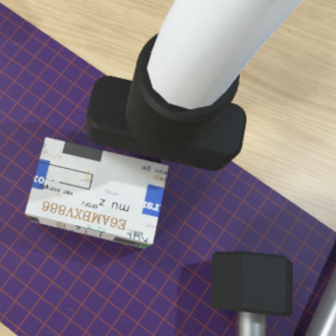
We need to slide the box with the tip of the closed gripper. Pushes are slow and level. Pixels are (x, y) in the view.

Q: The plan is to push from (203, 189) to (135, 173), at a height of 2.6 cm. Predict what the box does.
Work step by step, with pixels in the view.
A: In the view, it goes mostly left.
The center of mass is at (96, 194).
The push's line passes above the center of mass.
Pushing left, above the center of mass, turns it counterclockwise.
Answer: It slides, and turns counterclockwise by about 15° (seen from above).
